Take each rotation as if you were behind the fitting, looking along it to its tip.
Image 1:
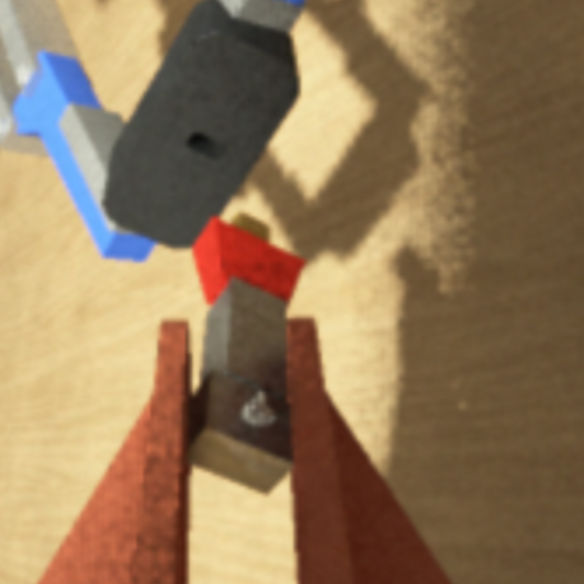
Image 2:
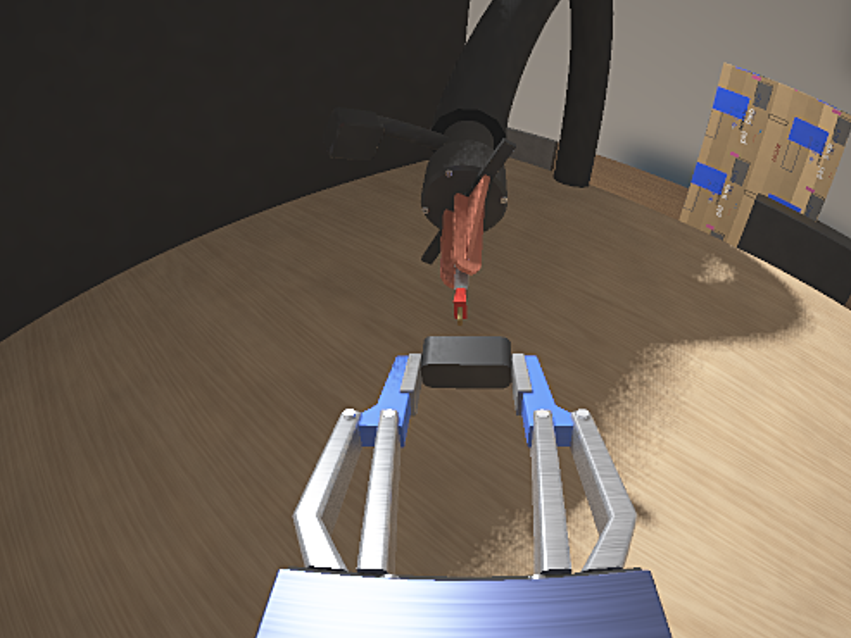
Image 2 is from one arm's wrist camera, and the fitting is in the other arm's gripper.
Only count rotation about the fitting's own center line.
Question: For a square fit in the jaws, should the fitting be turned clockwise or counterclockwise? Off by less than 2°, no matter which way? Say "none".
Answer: counterclockwise

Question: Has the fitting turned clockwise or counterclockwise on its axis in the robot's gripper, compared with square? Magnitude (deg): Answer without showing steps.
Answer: 30.6° clockwise

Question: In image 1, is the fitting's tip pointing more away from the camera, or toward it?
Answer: away
